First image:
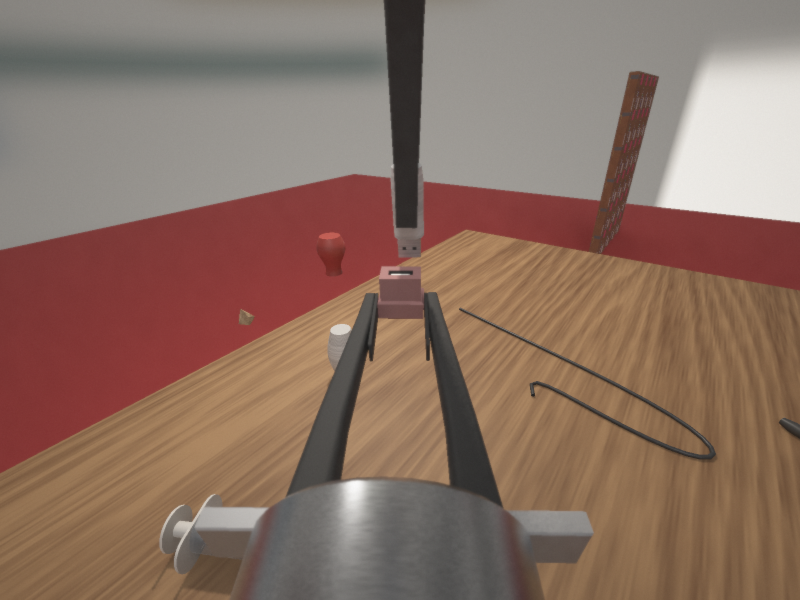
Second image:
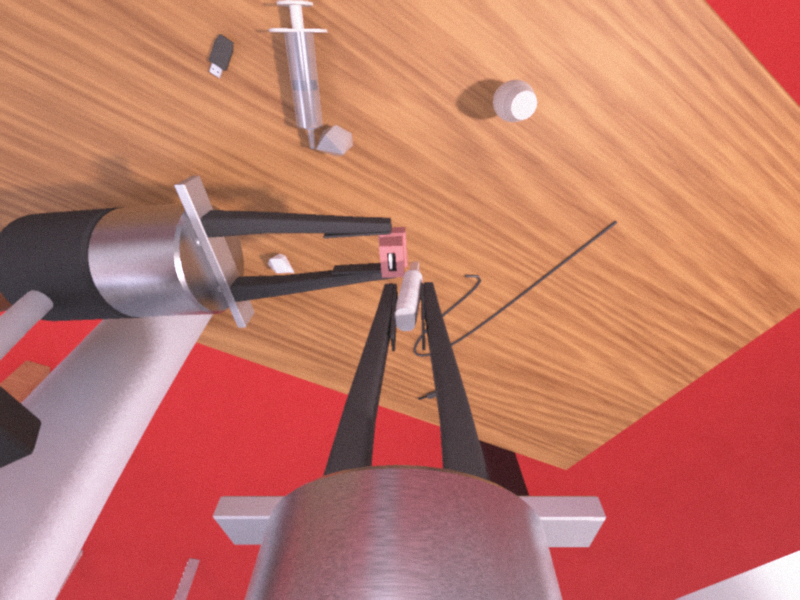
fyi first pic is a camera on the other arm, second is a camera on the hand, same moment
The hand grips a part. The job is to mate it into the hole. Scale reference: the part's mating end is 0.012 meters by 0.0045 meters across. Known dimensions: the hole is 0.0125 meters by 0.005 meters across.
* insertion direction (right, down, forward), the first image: [0.03, 0.84, 0.54]
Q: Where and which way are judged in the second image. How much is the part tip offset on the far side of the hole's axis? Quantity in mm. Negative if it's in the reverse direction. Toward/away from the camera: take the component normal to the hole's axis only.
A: 3.0
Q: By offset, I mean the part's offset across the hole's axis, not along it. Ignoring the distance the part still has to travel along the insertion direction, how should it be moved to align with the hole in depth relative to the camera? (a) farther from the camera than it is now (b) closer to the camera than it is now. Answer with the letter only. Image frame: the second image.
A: b
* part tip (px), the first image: (409, 255)
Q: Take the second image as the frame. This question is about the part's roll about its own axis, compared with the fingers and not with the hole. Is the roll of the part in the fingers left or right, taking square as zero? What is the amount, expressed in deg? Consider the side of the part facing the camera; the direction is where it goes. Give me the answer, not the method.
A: 0.0 degrees
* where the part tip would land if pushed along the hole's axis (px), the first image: (410, 260)
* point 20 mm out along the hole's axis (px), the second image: (390, 280)
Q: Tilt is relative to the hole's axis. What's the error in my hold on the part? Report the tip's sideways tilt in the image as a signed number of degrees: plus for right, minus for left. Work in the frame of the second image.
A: 6.2°
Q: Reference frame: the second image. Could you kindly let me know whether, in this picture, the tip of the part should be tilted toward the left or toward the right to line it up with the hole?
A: The tip should be tilted toward the left.
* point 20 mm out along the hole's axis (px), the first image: (399, 235)
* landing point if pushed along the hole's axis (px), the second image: (415, 267)
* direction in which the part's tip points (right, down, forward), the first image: [0.05, 0.78, 0.62]
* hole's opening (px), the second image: (391, 262)
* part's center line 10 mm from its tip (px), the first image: (409, 239)
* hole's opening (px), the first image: (400, 272)
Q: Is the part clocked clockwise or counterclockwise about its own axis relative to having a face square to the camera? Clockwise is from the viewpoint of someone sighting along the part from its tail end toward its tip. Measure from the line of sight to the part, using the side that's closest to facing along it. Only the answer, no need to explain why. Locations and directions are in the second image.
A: counterclockwise
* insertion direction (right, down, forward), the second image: [0.03, -0.58, 0.82]
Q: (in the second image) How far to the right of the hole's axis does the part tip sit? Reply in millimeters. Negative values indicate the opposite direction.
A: 14.0
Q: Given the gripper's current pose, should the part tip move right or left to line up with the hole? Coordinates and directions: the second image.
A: left
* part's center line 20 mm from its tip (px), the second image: (411, 288)
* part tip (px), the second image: (415, 270)
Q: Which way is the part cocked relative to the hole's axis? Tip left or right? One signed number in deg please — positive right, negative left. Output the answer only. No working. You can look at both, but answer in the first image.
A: 1.3
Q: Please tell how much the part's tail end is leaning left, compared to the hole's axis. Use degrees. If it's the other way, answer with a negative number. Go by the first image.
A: 1.3
